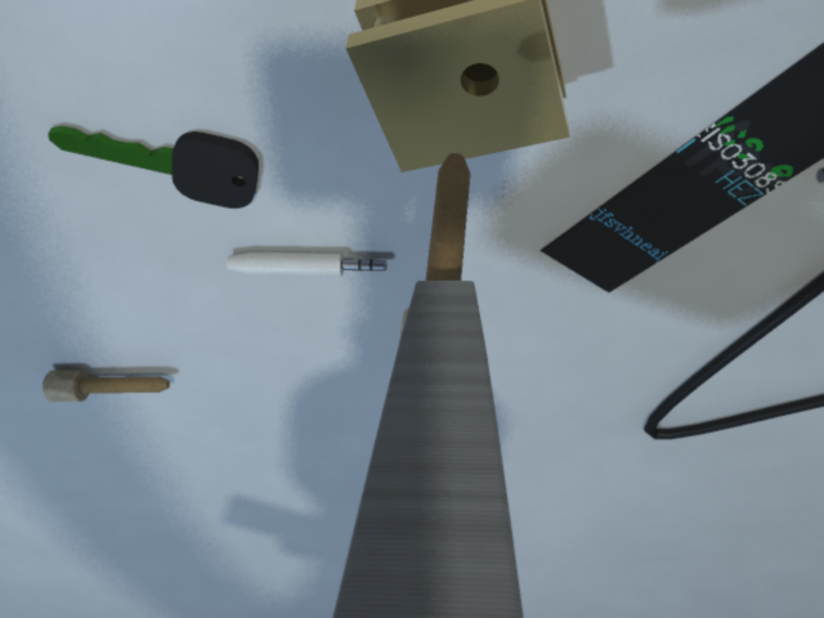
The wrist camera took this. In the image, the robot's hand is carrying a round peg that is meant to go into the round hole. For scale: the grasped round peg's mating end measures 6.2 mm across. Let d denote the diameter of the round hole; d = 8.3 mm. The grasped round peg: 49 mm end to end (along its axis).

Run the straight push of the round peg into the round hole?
No. Swing the round peg's back end 7 degrees toward the viewer, pivoting on its tip. Shift the round peg 0.0041 m to the right. Then guide it straight in.

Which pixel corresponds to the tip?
x=455, y=159

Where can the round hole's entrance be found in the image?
x=479, y=80

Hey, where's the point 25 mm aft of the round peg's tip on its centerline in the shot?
x=444, y=265

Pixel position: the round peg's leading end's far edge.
x=455, y=165

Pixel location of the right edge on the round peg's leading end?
x=464, y=159

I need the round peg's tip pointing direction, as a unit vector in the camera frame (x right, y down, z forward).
[0.11, -0.85, 0.51]

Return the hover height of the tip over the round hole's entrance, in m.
0.0256 m

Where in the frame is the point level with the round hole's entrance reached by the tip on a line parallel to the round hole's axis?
x=460, y=79
